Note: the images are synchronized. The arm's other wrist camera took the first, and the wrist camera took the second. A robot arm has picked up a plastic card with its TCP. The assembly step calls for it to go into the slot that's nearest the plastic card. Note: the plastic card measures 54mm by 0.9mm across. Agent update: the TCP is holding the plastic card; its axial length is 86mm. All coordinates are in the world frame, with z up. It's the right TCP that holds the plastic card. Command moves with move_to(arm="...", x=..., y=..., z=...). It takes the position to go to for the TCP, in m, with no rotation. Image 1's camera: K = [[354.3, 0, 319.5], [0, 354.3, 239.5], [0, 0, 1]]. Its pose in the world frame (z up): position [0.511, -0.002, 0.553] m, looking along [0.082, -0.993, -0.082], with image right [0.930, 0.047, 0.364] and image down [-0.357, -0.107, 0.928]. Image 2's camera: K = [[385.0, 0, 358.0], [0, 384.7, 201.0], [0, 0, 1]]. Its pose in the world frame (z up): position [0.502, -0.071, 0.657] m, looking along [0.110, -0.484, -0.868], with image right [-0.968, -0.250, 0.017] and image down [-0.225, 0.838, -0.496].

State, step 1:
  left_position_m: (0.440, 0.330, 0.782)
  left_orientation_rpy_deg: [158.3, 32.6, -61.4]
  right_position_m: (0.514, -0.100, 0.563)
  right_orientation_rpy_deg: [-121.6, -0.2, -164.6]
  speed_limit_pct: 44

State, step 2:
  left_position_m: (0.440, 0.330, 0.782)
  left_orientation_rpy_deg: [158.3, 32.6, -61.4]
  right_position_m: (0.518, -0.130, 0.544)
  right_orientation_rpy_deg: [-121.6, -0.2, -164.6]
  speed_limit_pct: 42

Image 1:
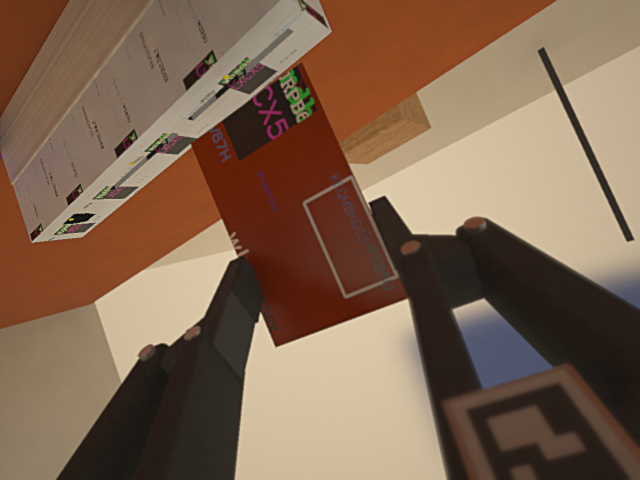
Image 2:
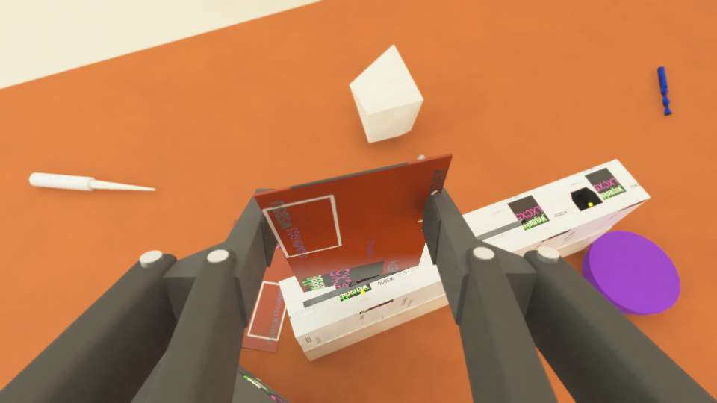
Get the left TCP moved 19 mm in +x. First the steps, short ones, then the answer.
Now at (0.440, 0.330, 0.782)
Move by (0.019, 0.000, 0.000)
x: 0.440 + 0.019 = 0.459
y: 0.330 + 0.000 = 0.330
z: 0.782 + 0.000 = 0.782
Answer: move_to(arm="left", x=0.459, y=0.330, z=0.782)
